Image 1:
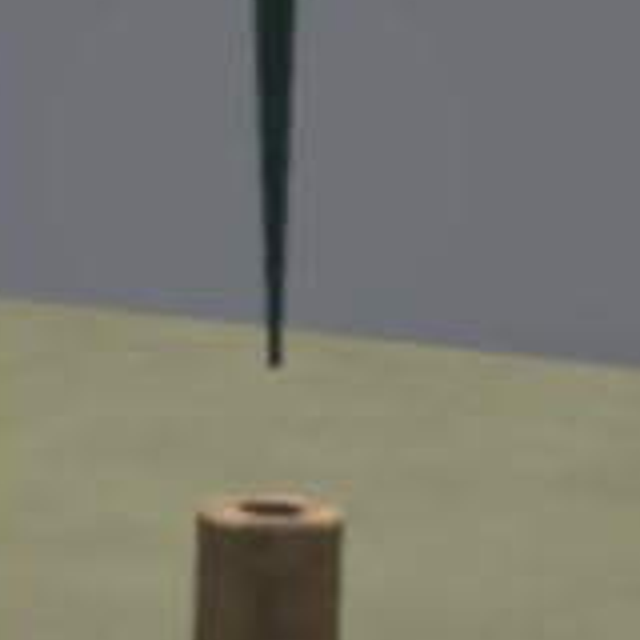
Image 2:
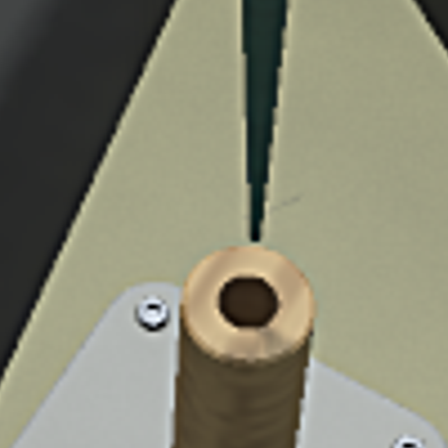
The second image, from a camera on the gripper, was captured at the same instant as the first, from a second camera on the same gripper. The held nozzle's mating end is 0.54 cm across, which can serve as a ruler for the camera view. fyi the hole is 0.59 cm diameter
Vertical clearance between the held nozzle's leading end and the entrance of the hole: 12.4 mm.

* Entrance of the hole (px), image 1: x=270, y=508
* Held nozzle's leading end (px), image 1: x=274, y=367
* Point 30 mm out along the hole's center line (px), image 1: x=282, y=162
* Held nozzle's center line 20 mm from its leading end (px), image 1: x=274, y=134
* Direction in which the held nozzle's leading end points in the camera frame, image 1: [0.00, 1.00, 0.01]
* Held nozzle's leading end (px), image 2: x=255, y=237
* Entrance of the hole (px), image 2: x=248, y=302
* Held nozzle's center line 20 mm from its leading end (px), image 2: x=260, y=100
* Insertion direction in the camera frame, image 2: [-0.03, 0.73, 0.68]
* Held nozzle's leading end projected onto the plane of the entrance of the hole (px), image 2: x=247, y=311
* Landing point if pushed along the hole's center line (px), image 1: x=269, y=511

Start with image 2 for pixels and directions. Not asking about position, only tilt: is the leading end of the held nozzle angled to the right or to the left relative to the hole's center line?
Right

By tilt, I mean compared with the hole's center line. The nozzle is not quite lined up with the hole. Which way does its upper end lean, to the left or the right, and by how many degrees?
To the left, 2°
